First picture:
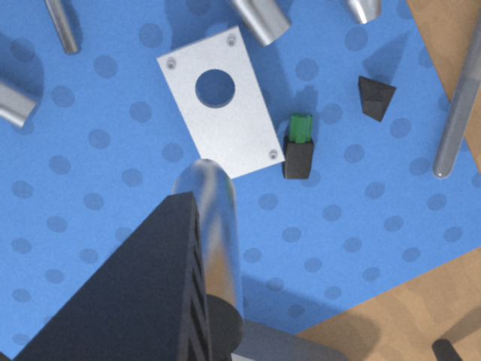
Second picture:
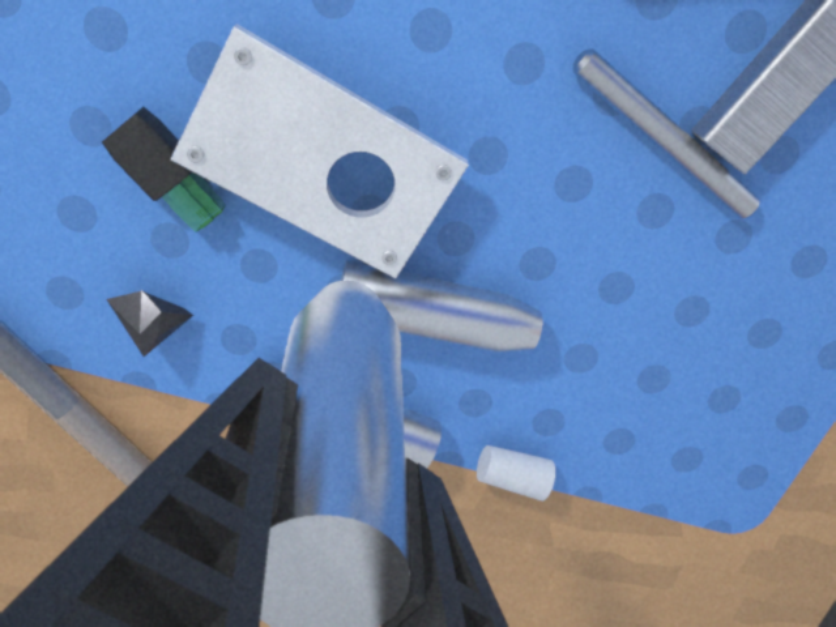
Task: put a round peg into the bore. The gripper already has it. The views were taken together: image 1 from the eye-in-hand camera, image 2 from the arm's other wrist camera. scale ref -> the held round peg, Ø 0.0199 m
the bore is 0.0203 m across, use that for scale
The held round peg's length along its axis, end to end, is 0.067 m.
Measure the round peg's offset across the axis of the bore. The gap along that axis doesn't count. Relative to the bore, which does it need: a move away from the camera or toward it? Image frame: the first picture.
toward
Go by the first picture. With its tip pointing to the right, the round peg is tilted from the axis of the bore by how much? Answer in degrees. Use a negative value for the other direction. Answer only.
0.0
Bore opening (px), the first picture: (215, 89)
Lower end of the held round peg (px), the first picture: (205, 177)
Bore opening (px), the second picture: (360, 185)
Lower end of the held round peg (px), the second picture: (347, 312)
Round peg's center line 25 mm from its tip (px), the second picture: (341, 382)
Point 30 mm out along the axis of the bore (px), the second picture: (358, 222)
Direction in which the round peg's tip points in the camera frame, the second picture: [-0.04, -0.46, 0.88]
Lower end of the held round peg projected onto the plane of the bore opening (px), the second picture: (359, 170)
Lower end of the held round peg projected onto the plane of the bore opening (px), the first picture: (210, 96)
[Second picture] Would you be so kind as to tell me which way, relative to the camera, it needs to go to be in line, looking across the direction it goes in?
Away from the camera
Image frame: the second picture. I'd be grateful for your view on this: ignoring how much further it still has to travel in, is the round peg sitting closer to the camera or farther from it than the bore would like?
closer
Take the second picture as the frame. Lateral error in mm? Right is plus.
-0.7 mm
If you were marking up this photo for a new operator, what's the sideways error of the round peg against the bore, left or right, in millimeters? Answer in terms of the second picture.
Left, 0.7 mm
